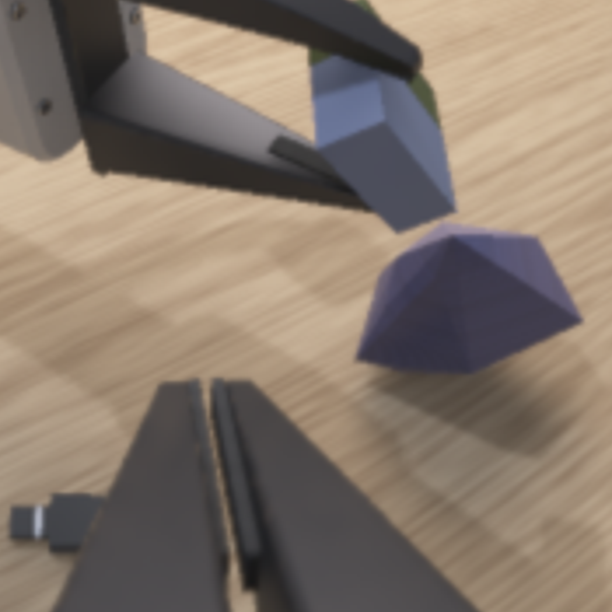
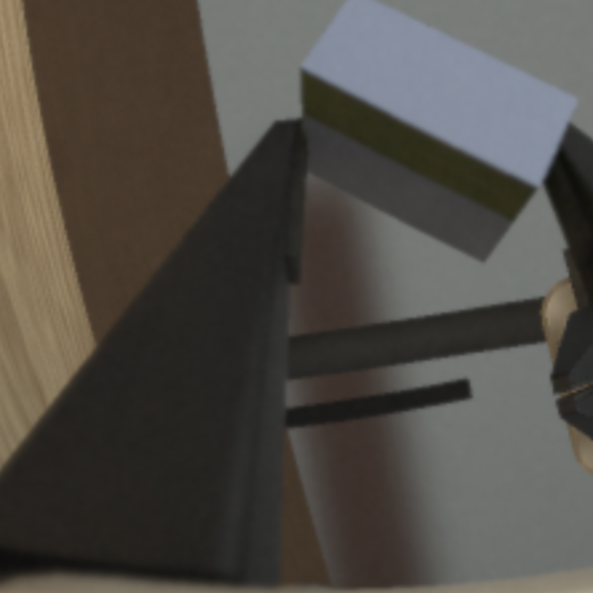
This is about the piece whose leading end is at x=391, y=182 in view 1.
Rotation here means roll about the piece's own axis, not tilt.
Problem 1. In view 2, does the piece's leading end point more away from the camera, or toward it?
away
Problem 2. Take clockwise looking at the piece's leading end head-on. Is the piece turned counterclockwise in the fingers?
yes
